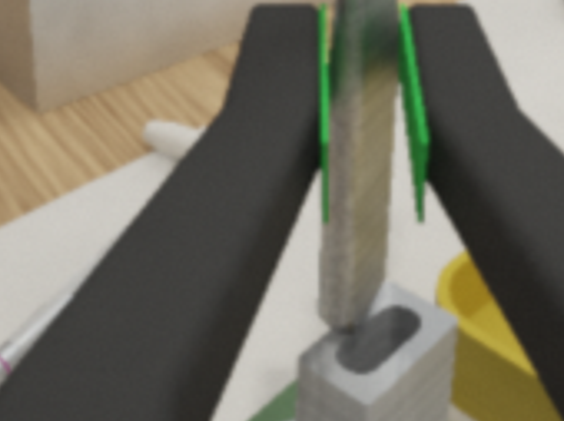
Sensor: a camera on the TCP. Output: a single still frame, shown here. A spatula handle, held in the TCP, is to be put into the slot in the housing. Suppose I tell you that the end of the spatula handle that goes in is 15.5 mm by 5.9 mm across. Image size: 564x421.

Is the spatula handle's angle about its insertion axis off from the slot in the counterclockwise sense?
Yes.
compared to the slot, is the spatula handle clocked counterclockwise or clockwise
counterclockwise
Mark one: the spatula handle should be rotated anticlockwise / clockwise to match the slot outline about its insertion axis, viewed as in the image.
clockwise
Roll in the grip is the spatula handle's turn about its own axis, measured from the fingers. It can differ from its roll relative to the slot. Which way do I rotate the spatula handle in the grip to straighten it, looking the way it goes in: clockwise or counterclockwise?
counterclockwise
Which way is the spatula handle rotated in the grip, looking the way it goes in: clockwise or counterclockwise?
clockwise
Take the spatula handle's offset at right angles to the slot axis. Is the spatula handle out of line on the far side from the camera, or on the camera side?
On the far side from the camera, 3.0 mm.
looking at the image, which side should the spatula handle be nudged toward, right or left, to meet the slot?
right
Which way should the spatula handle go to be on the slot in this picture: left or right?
right
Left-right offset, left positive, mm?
4.4 mm
